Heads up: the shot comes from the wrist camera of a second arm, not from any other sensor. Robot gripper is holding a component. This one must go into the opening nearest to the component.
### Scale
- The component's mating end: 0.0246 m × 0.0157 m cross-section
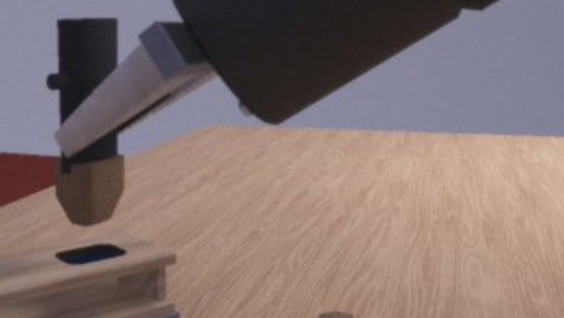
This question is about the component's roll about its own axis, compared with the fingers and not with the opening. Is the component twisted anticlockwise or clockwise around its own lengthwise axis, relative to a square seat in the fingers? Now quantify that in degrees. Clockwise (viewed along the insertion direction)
clockwise, 17°

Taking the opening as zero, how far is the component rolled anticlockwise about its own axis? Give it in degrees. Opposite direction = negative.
19

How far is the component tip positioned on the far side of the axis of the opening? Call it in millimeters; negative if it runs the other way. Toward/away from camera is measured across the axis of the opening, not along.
-0.1
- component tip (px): (90, 220)
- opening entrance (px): (90, 253)
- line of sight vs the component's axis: 74°
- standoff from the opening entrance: 12.6 mm
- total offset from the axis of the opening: 0.2 mm
